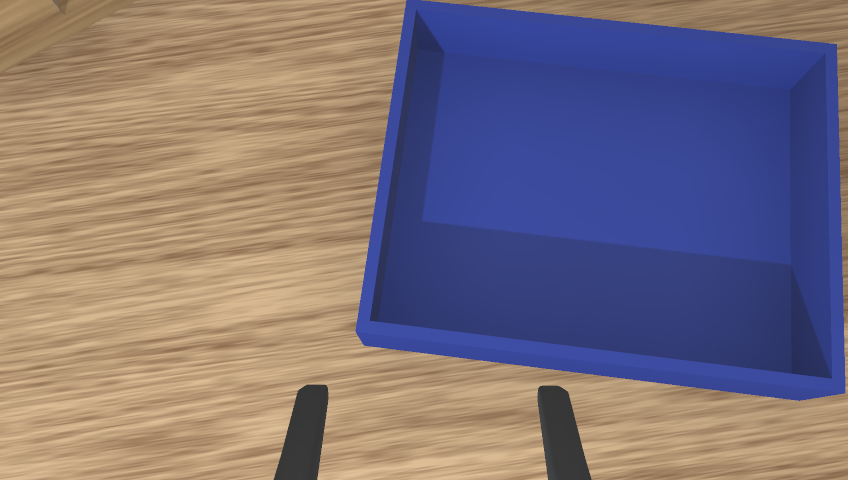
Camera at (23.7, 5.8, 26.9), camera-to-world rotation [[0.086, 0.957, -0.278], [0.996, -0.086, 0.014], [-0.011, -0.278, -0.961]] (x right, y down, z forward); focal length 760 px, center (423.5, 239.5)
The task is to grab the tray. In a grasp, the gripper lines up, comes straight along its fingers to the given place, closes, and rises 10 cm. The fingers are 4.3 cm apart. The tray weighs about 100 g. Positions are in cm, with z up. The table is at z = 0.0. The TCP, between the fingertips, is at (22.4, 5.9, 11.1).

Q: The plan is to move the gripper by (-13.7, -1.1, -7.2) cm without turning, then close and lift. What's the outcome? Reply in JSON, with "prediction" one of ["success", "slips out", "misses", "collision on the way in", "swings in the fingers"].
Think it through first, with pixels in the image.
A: Open fingertips: (303, 13) and (428, 13)
Their height above the table: 3.8 cm
Way in: clear.
Between the pads: nothing. They close 0.8 cm to the side of it.
Answer: {"prediction": "misses"}

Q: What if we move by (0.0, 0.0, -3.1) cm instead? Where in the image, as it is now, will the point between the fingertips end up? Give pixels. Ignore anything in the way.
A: (432, 403)

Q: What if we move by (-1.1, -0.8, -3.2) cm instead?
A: (395, 362)

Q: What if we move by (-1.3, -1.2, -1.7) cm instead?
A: (378, 346)

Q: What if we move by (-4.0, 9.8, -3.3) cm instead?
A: (791, 218)

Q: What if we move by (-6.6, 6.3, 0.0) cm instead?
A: (680, 78)

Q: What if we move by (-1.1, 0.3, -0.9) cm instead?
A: (444, 344)

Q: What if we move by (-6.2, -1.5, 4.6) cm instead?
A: (313, 4)
